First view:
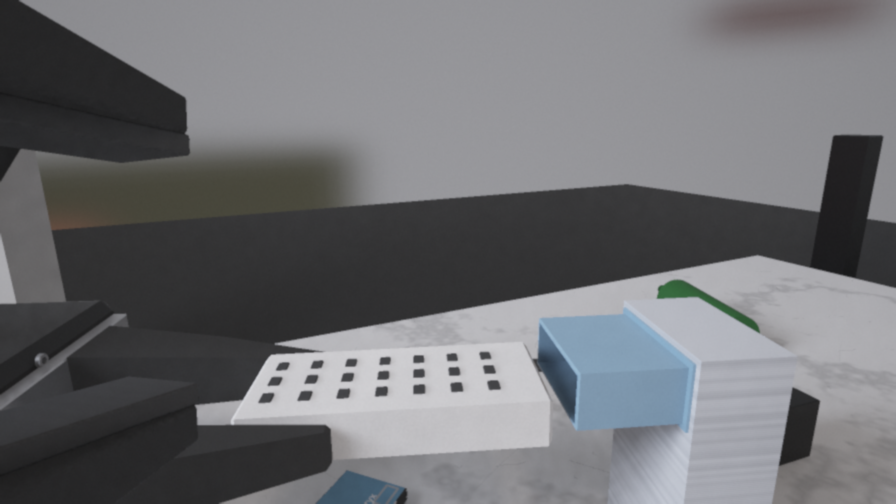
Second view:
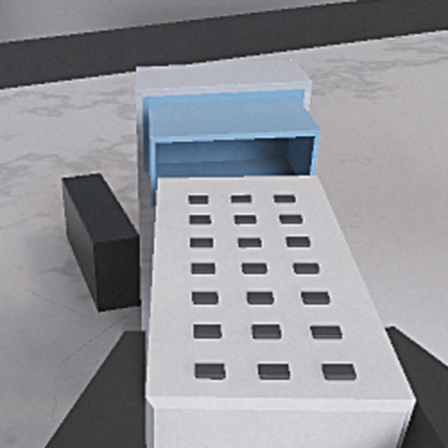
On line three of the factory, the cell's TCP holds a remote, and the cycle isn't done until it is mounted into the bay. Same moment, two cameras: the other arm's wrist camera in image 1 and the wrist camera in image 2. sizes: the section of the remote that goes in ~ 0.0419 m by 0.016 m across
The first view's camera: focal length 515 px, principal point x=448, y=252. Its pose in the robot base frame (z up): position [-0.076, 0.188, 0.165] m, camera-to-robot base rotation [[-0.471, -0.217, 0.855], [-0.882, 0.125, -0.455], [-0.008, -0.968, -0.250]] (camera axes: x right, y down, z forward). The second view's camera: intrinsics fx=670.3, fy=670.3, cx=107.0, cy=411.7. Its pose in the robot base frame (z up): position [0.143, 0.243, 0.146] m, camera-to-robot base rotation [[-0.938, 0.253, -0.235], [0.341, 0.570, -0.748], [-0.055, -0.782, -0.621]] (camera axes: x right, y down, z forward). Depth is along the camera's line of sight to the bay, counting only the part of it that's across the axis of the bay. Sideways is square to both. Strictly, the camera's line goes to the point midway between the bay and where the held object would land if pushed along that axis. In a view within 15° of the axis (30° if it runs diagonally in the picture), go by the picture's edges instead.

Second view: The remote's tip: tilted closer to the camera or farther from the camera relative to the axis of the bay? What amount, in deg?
Closer, 0.4°
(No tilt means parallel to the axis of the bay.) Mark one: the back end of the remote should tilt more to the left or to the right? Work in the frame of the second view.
right
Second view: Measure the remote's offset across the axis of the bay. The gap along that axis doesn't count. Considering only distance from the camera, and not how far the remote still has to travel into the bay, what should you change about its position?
Move it closer to the camera
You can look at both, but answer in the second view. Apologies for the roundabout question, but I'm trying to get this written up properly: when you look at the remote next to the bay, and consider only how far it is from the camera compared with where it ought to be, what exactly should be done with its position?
Move it closer to the camera
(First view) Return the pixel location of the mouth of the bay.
x=555, y=368
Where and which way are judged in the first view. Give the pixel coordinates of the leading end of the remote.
x=538, y=388
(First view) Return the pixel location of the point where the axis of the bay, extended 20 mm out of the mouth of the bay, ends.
x=498, y=371
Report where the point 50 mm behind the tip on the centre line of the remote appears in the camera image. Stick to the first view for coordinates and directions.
x=393, y=396
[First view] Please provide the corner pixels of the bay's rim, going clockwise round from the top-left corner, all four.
x=539, y=322, x=577, y=375, x=574, y=424, x=537, y=362
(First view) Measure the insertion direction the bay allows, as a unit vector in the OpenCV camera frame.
[1.00, -0.03, 0.09]
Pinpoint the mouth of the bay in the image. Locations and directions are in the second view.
x=232, y=170
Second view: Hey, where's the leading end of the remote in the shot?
x=234, y=204
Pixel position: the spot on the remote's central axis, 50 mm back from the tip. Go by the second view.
x=249, y=296
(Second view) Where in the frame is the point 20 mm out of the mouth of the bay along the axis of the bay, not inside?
x=240, y=197
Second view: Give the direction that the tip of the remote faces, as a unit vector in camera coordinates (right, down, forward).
[0.08, -0.64, 0.77]
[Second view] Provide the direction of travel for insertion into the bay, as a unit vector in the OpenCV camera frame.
[0.04, -0.62, 0.78]
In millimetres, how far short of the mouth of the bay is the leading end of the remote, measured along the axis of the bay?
5.9 mm
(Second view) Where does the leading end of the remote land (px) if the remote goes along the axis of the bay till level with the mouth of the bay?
x=232, y=196
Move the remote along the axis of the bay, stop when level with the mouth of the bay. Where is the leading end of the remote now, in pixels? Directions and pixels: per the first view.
x=554, y=387
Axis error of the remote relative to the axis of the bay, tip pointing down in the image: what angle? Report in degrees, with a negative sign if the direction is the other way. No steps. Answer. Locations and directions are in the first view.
0.0
